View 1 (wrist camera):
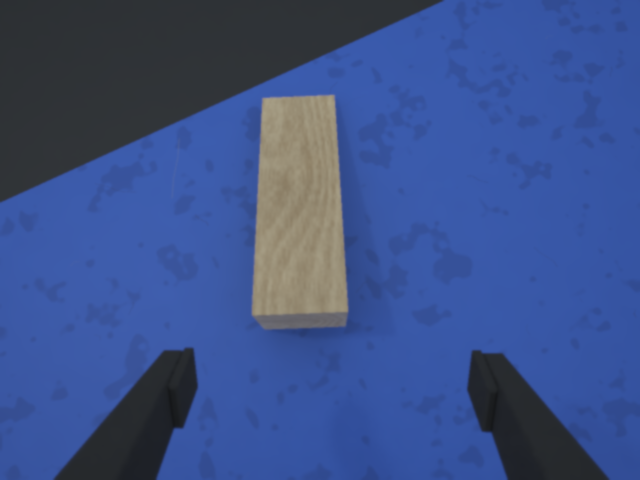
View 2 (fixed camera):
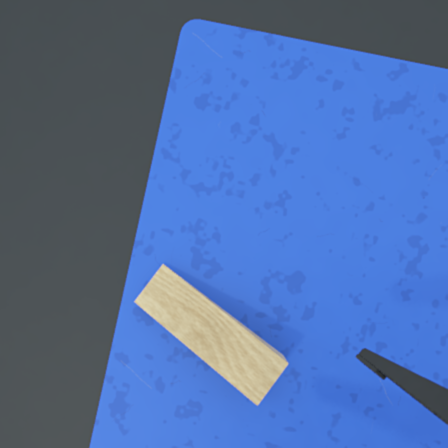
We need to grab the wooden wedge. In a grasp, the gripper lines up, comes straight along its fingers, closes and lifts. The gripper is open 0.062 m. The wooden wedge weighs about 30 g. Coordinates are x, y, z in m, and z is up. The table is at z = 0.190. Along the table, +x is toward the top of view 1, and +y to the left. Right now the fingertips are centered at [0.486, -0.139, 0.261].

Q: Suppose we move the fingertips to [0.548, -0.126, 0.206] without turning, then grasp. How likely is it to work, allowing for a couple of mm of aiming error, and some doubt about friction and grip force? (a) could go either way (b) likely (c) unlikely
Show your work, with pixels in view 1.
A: Open fingertips: [207, 202] and [380, 202]
Their height above the table: 0.016 m
Way in: clear.
The fingers overlap it by 0.014 m from their tips.
Width at the pads: 0.029 m
Once gripped, the pads press on it head-on.
Weight: about 30 g
Center of mass: [301, 229]
The pads can hold that.
Answer: b
